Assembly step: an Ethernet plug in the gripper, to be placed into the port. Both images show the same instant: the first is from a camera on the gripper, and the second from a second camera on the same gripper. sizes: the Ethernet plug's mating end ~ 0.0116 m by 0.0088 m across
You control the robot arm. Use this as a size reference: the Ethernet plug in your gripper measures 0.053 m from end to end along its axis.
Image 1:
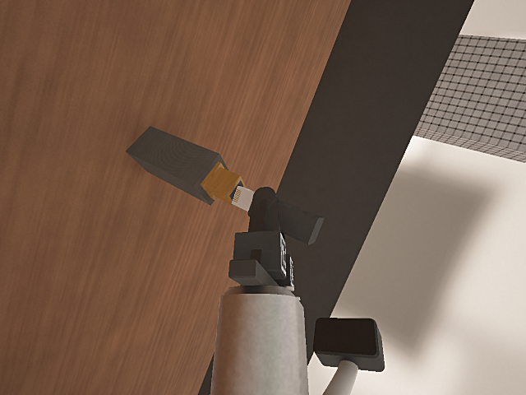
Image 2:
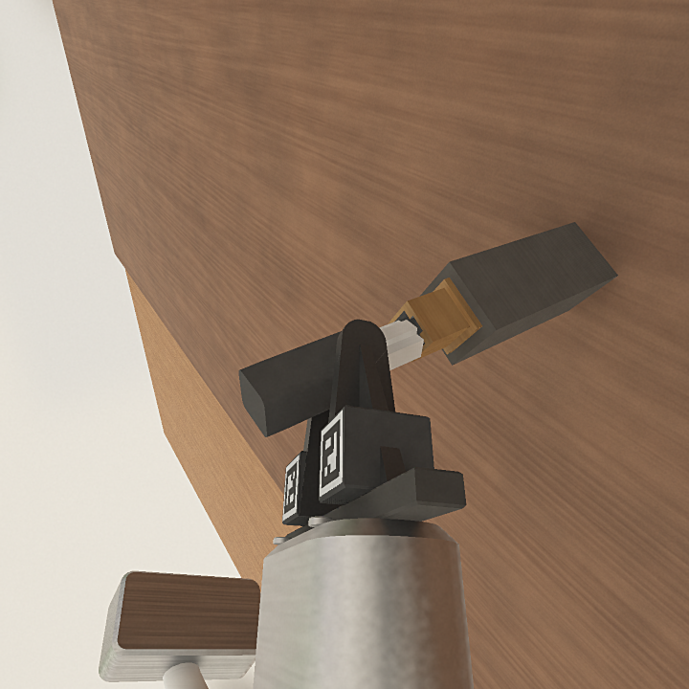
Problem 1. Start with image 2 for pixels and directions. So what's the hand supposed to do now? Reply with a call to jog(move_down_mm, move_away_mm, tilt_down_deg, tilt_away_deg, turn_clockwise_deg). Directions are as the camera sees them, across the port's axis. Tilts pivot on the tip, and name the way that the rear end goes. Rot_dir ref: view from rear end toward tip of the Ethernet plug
jog(-1.7, 1.3, 0, -2, 28)
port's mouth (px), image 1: [236, 191]
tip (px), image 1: [237, 195]
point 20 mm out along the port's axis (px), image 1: [263, 203]
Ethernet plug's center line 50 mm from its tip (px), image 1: [310, 228]
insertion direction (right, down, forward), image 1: [-0.83, -0.38, 0.41]
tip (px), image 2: [410, 337]
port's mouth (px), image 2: [409, 332]
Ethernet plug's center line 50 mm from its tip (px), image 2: [263, 398]
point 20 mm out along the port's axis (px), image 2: [358, 352]
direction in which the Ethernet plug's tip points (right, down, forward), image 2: [0.83, -0.32, 0.45]
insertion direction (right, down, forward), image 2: [0.82, -0.30, 0.49]
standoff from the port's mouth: 1 mm
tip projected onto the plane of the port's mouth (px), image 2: [413, 336]
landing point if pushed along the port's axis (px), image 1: [235, 194]
